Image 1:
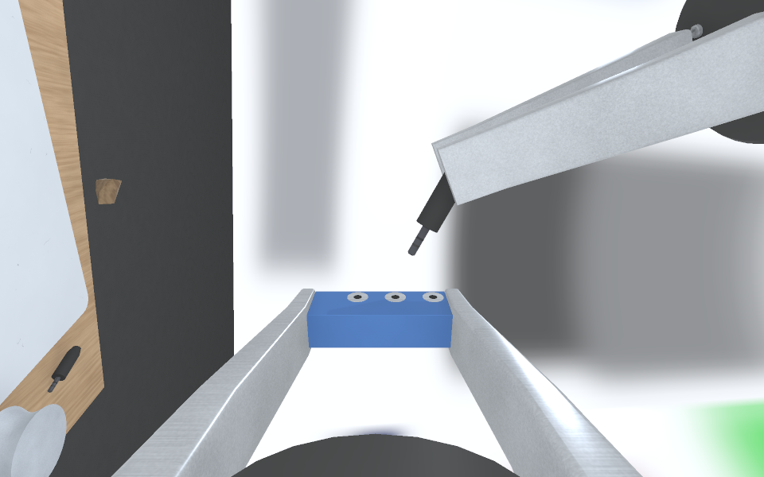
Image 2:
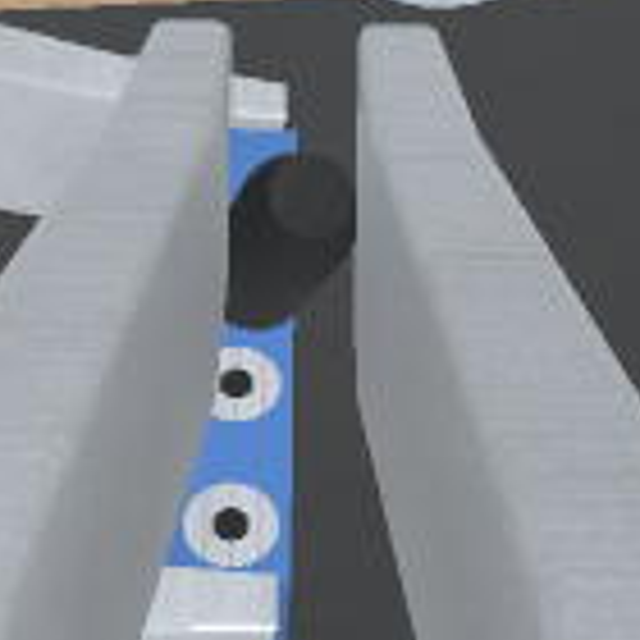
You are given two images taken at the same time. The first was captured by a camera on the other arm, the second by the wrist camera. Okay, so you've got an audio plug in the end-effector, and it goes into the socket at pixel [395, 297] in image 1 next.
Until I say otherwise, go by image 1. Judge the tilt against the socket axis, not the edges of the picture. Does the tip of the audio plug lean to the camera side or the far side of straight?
It leans to the camera side, by 9°.
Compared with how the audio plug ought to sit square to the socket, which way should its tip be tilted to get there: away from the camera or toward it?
Away from the camera
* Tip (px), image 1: (410, 254)
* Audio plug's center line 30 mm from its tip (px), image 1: (445, 194)
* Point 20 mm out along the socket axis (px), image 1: (395, 256)
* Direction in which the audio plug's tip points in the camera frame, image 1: [-0.48, 0.86, 0.17]
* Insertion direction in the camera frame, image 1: [0.00, 0.95, 0.32]
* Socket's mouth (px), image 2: (236, 383)
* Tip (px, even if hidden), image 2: (236, 301)
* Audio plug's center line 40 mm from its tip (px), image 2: (299, 213)
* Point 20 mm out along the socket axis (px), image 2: (242, 259)
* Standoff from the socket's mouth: 21.2 mm
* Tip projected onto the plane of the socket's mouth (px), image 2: (229, 433)
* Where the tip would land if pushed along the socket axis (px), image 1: (409, 297)
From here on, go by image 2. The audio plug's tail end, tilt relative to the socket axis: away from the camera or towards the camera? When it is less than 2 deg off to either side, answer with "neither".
Towards
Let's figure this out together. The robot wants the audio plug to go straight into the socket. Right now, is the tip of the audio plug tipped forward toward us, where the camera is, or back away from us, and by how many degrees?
Back away from us, 29 degrees.
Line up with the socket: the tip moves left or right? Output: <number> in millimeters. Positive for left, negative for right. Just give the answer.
-0.4
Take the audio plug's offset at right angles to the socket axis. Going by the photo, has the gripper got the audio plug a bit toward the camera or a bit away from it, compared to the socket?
A bit toward the camera, 6.4 mm.
